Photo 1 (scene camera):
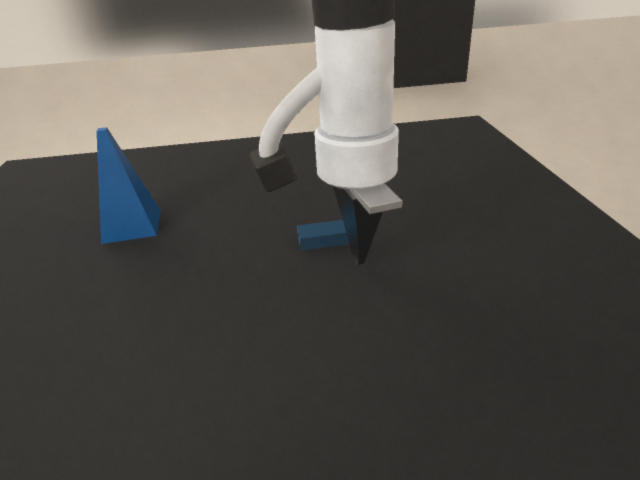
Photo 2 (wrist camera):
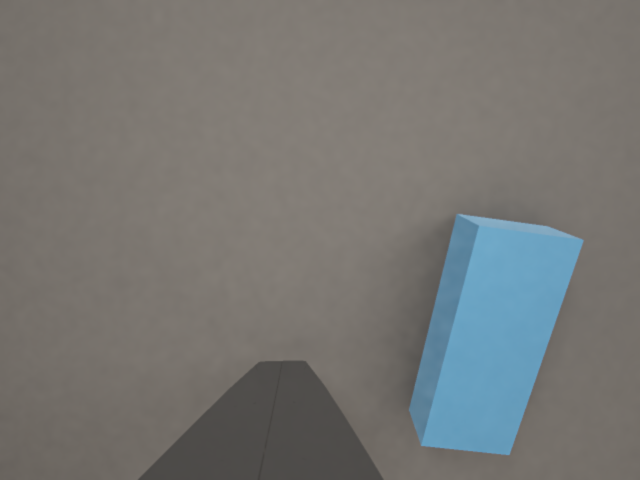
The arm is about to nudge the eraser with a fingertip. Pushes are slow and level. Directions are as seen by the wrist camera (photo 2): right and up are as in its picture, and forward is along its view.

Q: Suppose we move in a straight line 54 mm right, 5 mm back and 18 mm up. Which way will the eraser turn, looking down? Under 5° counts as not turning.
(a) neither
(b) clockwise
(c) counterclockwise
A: b

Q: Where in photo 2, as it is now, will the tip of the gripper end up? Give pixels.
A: (493, 302)
